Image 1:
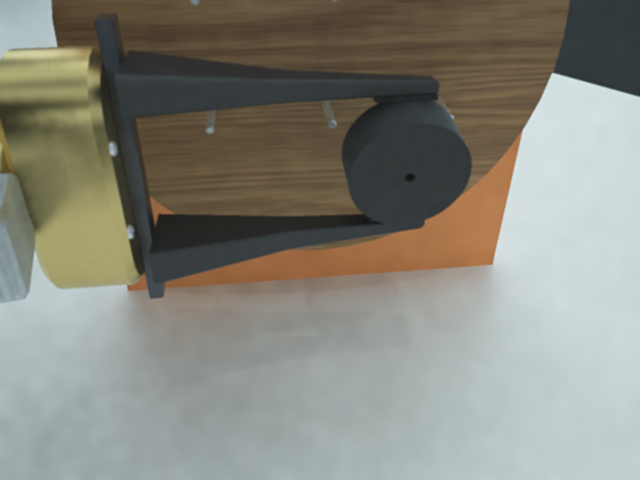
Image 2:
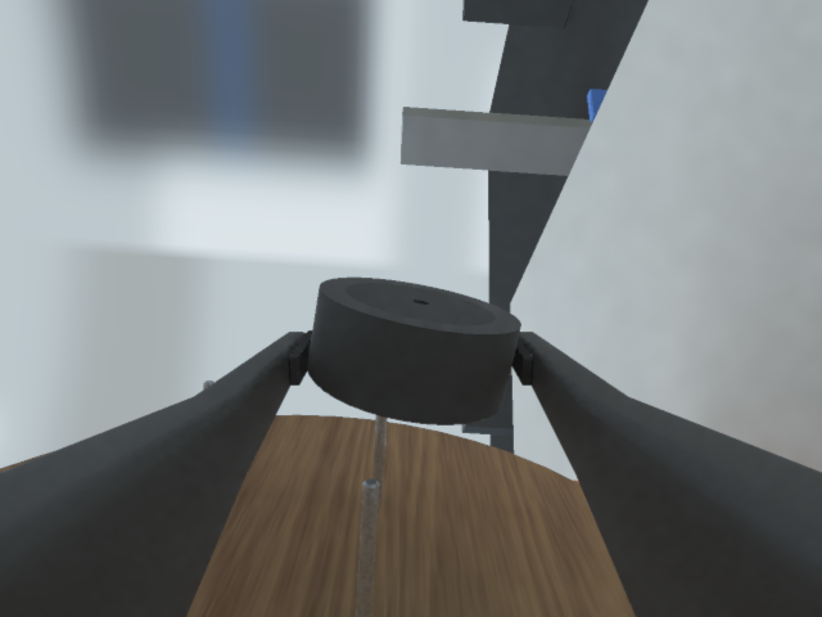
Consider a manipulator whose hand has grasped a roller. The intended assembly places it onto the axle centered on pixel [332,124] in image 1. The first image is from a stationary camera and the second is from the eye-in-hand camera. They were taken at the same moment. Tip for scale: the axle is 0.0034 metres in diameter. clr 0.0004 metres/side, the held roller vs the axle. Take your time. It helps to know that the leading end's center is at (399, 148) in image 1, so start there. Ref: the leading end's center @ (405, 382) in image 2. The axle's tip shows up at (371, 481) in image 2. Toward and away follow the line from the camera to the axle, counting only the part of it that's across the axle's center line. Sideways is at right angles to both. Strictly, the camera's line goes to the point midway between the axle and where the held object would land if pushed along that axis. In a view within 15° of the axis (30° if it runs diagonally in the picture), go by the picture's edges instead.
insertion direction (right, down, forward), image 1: [-0.12, -0.58, 0.80]
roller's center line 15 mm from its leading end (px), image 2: (416, 324)
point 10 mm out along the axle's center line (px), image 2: (373, 436)
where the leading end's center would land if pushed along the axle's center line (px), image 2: (401, 429)
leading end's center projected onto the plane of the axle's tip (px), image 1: (392, 134)
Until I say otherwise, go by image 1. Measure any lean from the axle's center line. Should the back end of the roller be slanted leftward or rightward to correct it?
It should be slanted rightward.
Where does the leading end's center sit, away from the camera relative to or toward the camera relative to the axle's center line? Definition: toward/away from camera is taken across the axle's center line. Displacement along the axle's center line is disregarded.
away
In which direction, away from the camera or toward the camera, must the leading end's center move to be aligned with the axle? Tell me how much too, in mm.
16 mm toward
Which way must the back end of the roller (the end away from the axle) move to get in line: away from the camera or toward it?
Toward it
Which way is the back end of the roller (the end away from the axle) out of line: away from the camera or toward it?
Away from the camera
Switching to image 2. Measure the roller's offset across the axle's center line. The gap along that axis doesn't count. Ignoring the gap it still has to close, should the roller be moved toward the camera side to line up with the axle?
Yes
